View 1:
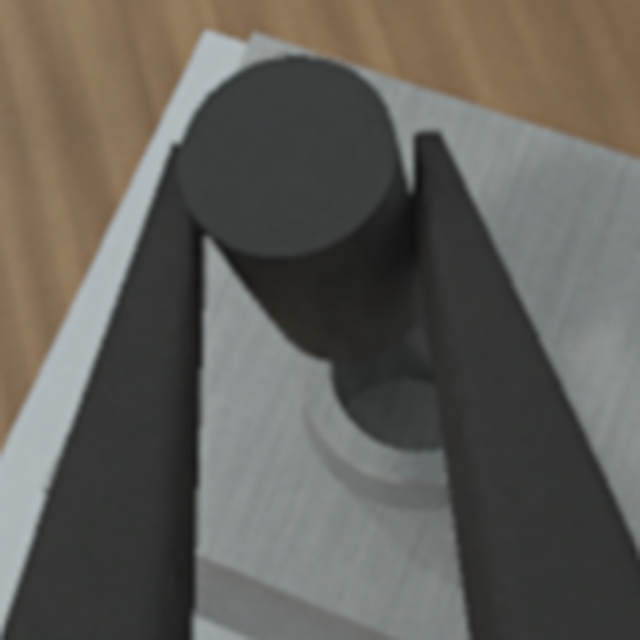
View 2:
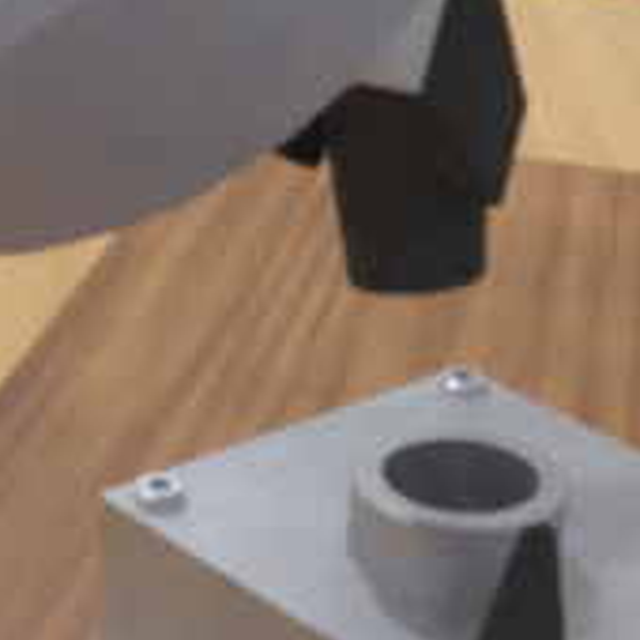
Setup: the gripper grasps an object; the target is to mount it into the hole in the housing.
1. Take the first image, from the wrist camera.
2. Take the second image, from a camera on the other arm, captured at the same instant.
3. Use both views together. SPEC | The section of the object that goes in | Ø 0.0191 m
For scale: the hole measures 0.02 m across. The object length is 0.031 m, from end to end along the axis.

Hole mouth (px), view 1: x=415, y=368
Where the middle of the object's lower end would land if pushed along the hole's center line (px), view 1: x=346, y=371
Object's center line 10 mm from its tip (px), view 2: x=411, y=193
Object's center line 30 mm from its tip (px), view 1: x=288, y=159
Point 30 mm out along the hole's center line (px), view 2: x=483, y=249
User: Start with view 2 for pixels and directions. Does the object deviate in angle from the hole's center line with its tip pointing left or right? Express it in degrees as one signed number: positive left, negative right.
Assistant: -9
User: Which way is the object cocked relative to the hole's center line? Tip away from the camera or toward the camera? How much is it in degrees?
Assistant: Toward, 4 degrees
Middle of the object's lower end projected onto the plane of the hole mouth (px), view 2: x=400, y=460
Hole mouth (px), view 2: x=460, y=475
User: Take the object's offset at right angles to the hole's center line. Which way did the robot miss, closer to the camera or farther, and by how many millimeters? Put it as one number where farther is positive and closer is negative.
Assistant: +2.4 mm
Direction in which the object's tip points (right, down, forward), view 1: [0.27, 0.51, 0.82]
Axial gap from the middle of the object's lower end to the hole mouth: 25.2 mm
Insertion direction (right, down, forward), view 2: [-0.10, 0.91, 0.41]
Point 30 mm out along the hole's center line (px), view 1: x=424, y=265
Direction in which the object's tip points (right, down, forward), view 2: [0.05, 0.93, 0.36]
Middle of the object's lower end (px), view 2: x=417, y=273
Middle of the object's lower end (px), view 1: x=345, y=287
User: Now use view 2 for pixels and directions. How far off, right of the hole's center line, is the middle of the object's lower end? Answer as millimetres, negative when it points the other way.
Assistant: -7.6
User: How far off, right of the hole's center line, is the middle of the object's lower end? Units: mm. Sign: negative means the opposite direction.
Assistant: -7.6
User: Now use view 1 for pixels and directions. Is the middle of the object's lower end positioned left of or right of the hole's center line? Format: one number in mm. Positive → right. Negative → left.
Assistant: -7.9
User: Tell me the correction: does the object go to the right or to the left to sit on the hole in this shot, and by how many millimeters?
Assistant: To the right, 7.9 millimeters
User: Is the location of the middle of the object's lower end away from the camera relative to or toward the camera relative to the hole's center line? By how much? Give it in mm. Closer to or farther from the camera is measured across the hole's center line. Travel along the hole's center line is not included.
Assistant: Toward, 0.9 mm
